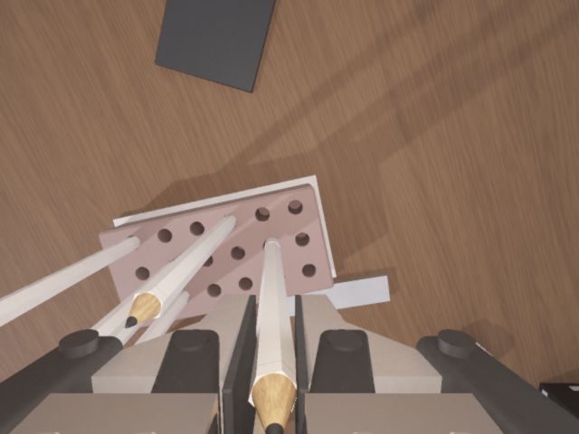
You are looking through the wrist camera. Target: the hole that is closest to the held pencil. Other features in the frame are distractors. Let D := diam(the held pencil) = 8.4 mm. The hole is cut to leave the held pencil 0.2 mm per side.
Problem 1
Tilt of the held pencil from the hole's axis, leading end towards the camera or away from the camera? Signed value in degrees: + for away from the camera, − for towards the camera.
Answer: 6

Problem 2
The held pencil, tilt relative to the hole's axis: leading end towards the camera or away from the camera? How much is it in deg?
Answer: 6° away

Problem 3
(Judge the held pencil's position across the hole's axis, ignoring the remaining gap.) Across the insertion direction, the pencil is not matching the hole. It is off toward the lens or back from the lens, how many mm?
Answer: Toward the lens, 4 mm.

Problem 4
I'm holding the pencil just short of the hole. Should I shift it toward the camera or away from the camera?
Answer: I should shift it away from the camera.

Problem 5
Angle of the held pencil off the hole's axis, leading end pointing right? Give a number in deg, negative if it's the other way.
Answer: -2

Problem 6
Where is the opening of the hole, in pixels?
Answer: (270, 246)

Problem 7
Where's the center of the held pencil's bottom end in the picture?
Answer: (272, 244)

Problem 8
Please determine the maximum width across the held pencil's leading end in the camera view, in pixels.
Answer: 11

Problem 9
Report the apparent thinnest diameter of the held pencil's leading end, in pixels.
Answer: 11

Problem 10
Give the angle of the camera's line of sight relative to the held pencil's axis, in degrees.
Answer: 10

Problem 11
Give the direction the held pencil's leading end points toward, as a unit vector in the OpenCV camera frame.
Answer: [-0.06, -0.09, 0.99]

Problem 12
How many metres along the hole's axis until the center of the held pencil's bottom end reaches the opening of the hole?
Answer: 0.007 m

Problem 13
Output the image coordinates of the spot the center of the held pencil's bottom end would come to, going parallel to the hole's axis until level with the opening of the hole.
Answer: (272, 241)

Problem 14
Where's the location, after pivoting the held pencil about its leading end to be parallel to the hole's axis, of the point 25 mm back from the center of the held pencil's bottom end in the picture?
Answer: (269, 257)
